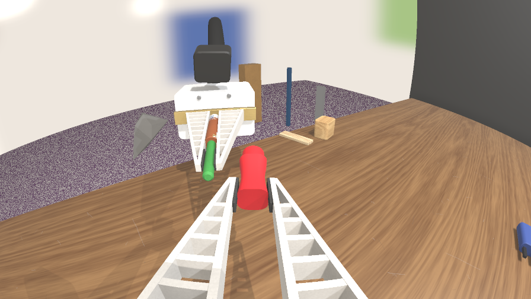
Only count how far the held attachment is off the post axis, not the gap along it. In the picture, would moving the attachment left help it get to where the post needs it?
Yes

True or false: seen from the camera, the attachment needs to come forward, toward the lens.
False

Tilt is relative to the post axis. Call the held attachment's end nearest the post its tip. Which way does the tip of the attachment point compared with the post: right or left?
Right

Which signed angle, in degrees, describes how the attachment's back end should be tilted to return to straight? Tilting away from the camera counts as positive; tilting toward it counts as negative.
-11°
